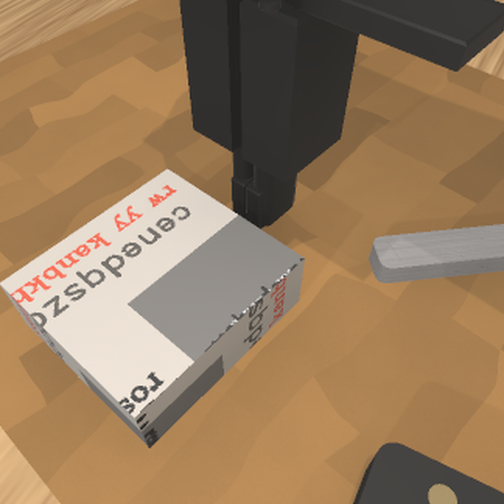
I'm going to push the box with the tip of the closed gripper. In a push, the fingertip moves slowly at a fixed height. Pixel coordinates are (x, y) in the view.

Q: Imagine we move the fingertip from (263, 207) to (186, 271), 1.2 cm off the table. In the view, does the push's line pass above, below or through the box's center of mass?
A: Through it

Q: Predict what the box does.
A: It slides along with almost no turn.
